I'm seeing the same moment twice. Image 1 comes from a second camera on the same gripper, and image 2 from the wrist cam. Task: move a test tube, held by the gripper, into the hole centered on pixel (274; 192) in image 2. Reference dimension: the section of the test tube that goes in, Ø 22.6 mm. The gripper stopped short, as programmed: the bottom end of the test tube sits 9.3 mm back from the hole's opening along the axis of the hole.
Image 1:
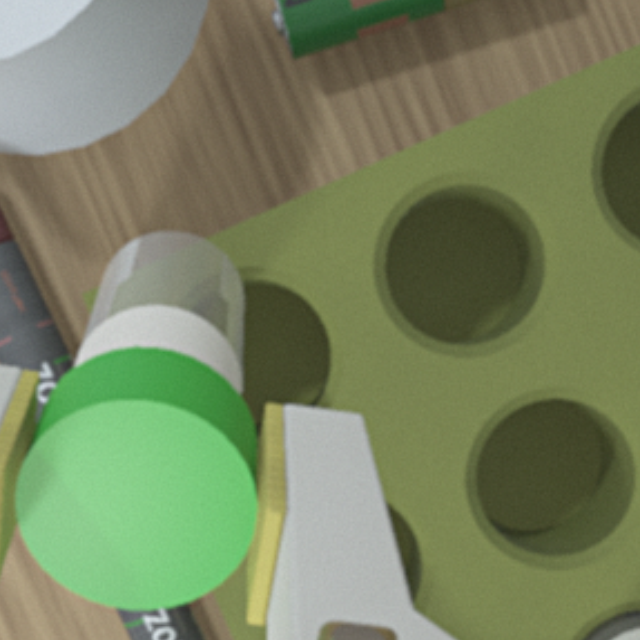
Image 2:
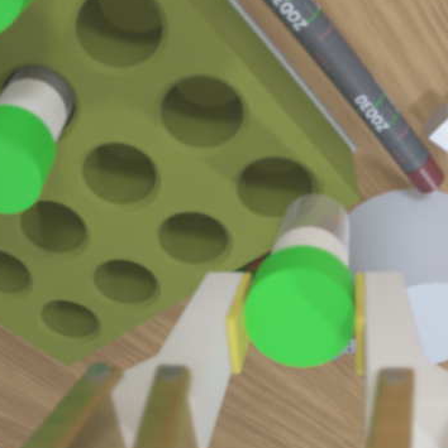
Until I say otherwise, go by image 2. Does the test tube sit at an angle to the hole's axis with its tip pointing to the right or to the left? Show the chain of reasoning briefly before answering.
Tip at x=316, y=224
50 mm back along its center line: x=304, y=291
If it were straight, that would be at x=326, y=342
The difference has a component of 20.5 px to the left
At about 3.67 px/mm, that's 20.5 / 3.67 = 5.6 mm
Its rear end leans asin(5.6 / 50) = 6° that way, so its tip points to the right
So: right

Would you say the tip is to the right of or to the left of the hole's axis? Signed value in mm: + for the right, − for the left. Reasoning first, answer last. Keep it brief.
Tip at x=316, y=224, hole at x=274, y=192
Gap along the axis ≈ 9.3 mm
Pushed straight in, it lands at x=314, y=207
Its miss has a component of 39.2 px to the right
Scale that way ≈ 2.89 px/mm
Offset = 39.2 / 2.89 = 13.6 mm
So: 13.6

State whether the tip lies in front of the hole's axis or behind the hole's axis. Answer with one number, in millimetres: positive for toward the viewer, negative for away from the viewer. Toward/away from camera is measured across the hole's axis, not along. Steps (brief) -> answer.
Tip at x=316, y=224, hole at x=274, y=192
Gap along the axis ≈ 9.3 mm
Pushed straight in, it lands at x=314, y=207
Its miss has a component of 17.0 px away from the viewer
Scale that way ≈ 2.23 px/mm
Offset = 17.0 / 2.23 = 7.6 mm
So: -7.6

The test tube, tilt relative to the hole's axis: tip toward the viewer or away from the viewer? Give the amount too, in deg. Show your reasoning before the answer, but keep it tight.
If it were straight, the test tube would be seen about 42° from end-on
It's seen about 21° from end-on
Its rear end leans 42 - 21 = 21° toward the viewer, so its tip points away from the viewer
So: 21° away
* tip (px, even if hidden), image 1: x=172, y=297
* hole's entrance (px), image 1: x=252, y=358
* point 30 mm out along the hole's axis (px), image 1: x=239, y=364
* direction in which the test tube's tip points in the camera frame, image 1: [0.00, -0.44, 0.90]
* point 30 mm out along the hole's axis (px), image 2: x=275, y=253
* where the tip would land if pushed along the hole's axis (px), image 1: x=179, y=298
